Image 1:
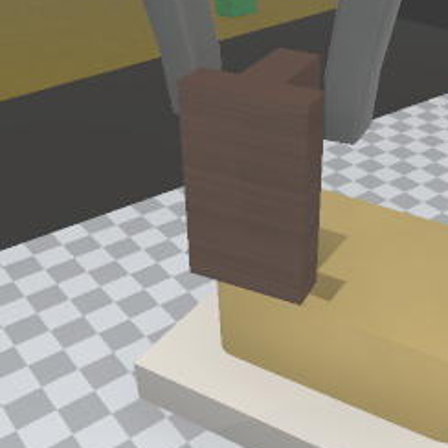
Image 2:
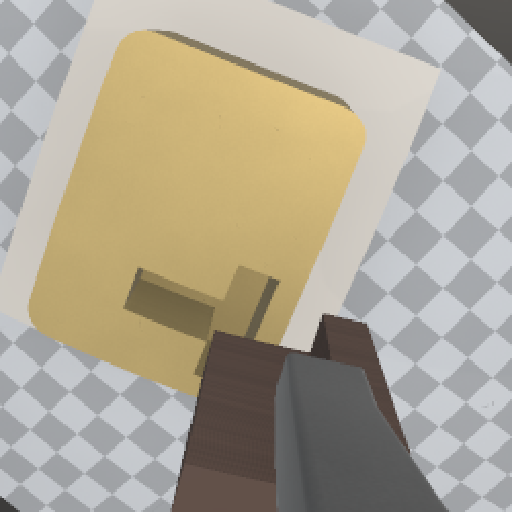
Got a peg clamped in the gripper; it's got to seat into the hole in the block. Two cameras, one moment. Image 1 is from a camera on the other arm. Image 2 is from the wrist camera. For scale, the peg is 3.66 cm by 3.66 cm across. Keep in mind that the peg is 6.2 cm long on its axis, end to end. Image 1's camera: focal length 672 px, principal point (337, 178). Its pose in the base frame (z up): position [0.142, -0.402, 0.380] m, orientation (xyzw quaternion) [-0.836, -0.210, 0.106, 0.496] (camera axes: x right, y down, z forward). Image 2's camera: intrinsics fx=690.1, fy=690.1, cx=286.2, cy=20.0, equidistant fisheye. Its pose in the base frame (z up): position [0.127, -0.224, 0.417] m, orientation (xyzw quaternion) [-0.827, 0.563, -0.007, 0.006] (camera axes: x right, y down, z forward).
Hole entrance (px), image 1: (308, 255)
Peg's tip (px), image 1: (271, 255)
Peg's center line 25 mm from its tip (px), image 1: (271, 187)
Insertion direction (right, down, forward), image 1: [-0.03, 0.87, 0.49]
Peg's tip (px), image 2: (277, 369)
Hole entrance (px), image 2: (192, 313)
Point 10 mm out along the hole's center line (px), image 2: (188, 327)
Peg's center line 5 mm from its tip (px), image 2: (277, 377)
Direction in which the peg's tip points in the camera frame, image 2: [-0.01, 0.04, 1.00]
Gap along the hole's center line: 16 mm
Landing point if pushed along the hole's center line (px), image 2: (278, 342)
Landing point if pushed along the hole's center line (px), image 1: (271, 295)
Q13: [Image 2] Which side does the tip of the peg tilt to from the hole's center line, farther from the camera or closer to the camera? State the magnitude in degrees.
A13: 2° farther
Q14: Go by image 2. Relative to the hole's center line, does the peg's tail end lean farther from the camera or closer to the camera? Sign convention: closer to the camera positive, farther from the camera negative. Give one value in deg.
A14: 2
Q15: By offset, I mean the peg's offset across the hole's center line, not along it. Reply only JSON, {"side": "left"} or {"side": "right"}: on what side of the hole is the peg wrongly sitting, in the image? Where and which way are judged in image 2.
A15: {"side": "right"}
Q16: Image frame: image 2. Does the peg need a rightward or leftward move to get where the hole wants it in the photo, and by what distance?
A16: Leftward, 25 mm
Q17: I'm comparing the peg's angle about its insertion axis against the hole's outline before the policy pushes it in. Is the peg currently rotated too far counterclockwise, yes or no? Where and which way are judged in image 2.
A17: Yes.
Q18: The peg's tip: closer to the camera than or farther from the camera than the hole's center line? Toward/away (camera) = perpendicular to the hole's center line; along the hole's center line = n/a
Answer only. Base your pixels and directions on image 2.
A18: Farther
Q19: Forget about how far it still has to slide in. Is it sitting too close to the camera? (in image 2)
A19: No
